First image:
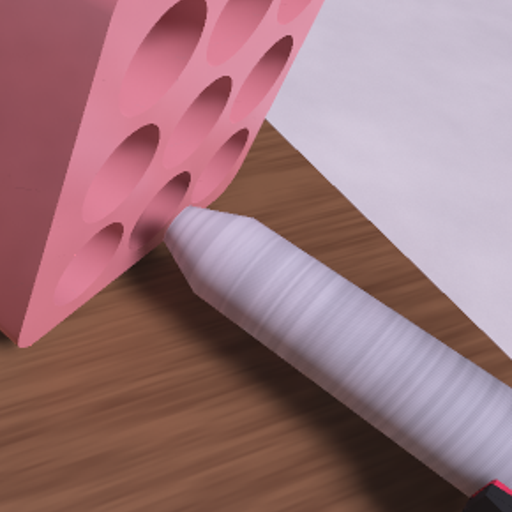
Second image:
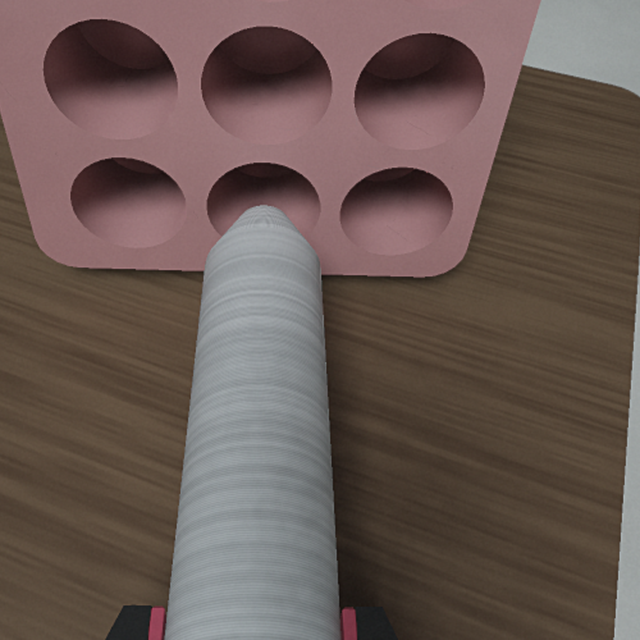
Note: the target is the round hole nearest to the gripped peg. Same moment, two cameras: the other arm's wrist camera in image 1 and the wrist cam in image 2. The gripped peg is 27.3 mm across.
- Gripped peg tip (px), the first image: [177, 223]
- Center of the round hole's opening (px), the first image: [159, 211]
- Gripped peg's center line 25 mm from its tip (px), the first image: [249, 274]
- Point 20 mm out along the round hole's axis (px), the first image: [215, 250]
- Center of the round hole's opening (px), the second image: [263, 209]
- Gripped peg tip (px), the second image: [264, 226]
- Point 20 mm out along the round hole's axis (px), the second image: [262, 262]
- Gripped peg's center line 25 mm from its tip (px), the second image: [262, 297]
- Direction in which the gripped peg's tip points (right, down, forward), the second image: [-0.01, -0.72, 0.70]
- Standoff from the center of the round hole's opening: 7 mm
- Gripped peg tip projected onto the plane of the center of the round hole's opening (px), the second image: [264, 209]
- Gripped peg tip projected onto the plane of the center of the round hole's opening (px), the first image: [160, 211]
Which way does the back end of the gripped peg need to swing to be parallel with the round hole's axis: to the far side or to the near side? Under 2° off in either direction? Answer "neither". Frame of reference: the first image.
neither
